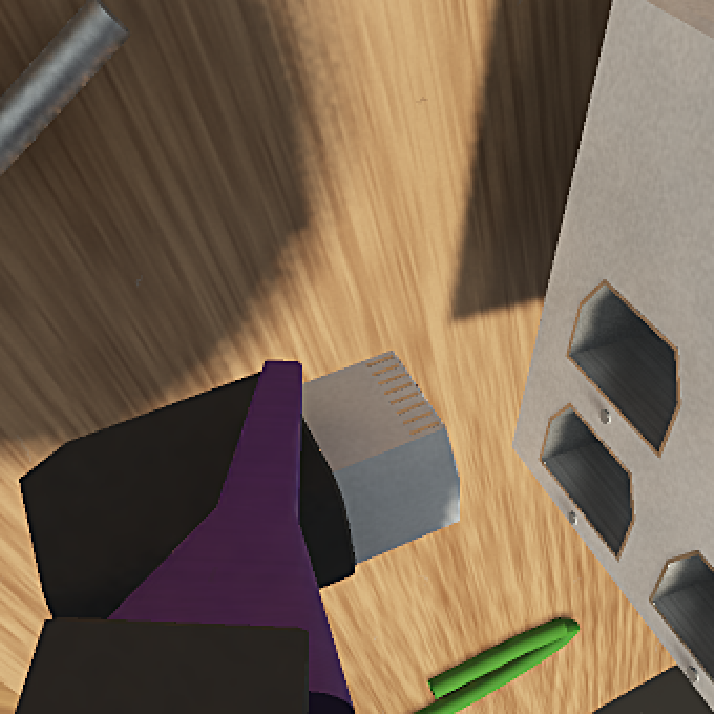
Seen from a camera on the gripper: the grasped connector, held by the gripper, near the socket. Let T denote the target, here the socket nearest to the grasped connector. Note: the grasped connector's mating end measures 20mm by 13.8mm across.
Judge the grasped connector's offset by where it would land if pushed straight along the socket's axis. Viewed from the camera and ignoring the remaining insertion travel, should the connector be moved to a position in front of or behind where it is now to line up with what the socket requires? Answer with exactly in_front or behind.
in_front
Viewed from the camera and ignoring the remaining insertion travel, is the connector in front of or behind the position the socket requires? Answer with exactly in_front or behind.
behind
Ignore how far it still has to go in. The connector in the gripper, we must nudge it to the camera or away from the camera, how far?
To the camera, 3.4 mm.
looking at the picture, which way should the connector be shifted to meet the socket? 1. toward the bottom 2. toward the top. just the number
2
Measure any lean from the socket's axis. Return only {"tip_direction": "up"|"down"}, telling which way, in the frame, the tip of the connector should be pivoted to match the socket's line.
{"tip_direction": "down"}
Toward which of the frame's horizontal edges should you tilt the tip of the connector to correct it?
Toward the bottom edge
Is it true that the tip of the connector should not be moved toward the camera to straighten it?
Yes
